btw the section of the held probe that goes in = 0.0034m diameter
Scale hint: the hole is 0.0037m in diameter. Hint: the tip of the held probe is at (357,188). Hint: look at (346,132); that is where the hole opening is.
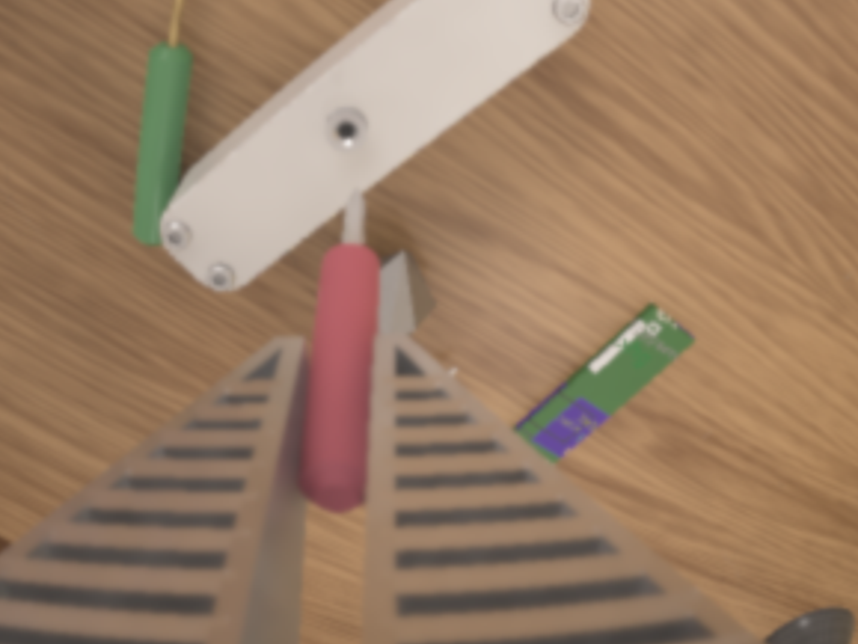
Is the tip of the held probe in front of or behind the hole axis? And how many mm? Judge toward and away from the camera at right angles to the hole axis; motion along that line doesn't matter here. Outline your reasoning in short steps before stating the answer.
Tip at (357,188), hole at (346,132)
Gap along the axis ≈ 14.9 mm
Pushed straight in, it lands at (360,158)
Its miss has a component of 23.0 px away from the viewer
Scale that way ≈ 4.67 px/mm
Offset = 23.0 / 4.67 = 4.9 mm
Answer: behind, 4.9 mm
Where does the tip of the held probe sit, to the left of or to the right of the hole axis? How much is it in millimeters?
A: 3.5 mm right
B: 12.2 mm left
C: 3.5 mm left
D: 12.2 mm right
A
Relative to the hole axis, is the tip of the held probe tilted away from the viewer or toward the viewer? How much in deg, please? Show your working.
If it were straight, the held probe would be seen about 25° from end-on
It's seen about 30° from end-on
Its back end leans 30 - 25 = 5° away from the viewer, so its tip points toward the viewer
Answer: toward, 5 degrees
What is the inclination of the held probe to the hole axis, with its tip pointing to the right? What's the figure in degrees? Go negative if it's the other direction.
-1
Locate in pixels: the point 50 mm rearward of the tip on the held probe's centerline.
(343,377)
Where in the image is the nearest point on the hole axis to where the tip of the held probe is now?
(341,161)
